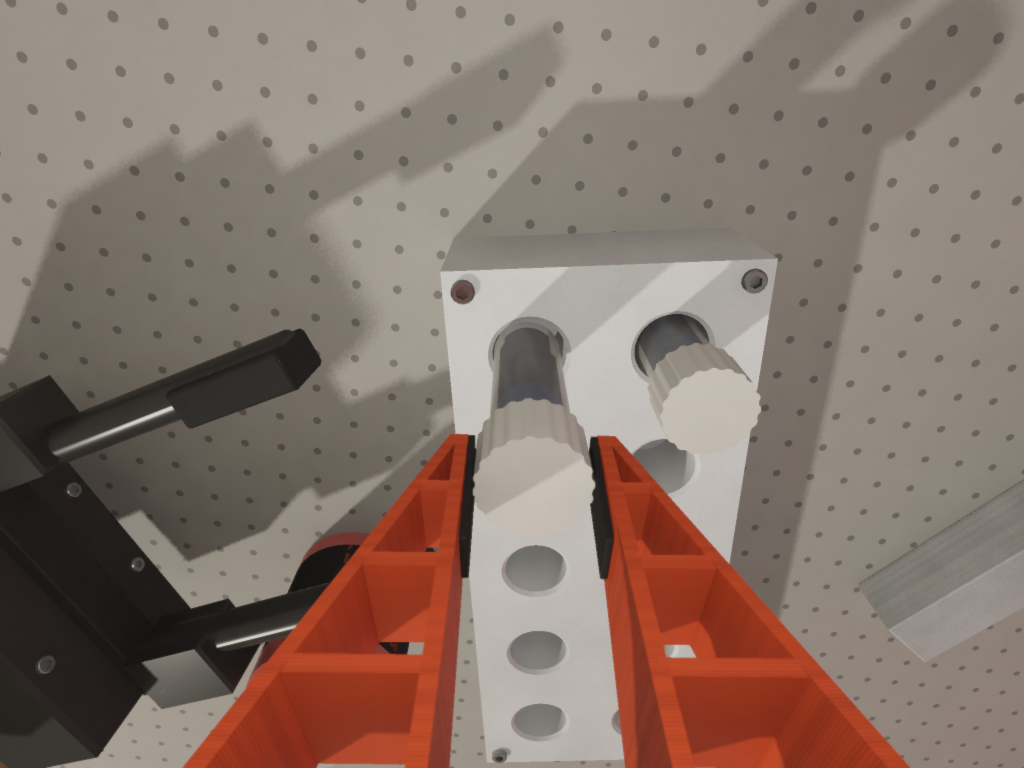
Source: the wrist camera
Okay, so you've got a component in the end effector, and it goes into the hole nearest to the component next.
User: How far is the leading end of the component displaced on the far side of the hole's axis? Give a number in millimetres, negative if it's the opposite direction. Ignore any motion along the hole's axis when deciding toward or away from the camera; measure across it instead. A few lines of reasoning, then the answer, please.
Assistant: Tip at (526, 351), hole at (529, 356)
Gap along the axis ≈ 0.2 mm
Pushed straight in, it lands at (526, 350)
Its miss has a component of 5.4 px toward the camera
Scale that way ≈ 3.31 px/mm
Offset = 5.4 / 3.31 = 1.6 mm
Answer: -1.6
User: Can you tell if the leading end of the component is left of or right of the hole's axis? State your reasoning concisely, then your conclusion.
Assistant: Tip at (526, 351), hole at (529, 356)
Gap along the axis ≈ 0.2 mm
Pushed straight in, it lands at (526, 350)
Its miss has a component of 2.6 px left
Scale that way ≈ 3.6 px/mm
Offset = 2.6 / 3.6 = 0.7 mm
Answer: left
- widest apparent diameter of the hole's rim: 74 px
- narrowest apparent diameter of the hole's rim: 68 px
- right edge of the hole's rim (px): (566, 353)
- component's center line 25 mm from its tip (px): (528, 392)
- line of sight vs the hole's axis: 24°
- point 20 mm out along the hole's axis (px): (531, 388)
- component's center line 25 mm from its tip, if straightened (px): (528, 392)
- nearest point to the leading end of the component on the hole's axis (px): (529, 356)
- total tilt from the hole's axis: 0°
